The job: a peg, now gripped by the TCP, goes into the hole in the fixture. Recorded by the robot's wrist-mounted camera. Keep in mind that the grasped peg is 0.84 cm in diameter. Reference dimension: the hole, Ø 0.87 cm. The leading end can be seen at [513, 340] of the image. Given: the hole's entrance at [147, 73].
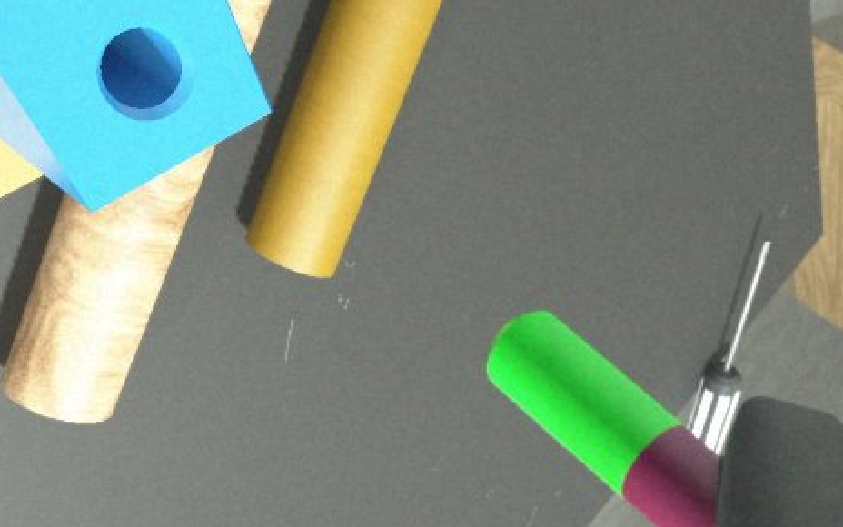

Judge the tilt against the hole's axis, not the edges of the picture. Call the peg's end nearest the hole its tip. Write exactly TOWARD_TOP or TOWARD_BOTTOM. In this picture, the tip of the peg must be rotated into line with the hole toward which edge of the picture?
TOWARD_BOTTOM

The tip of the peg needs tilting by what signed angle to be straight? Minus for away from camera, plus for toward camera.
+2°

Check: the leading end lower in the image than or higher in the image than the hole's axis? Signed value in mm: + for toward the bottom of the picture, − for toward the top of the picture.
0.0

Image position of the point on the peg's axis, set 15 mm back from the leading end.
[624, 436]

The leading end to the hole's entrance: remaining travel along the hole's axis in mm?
54.0 mm

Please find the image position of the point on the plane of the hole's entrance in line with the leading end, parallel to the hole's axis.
[147, 73]
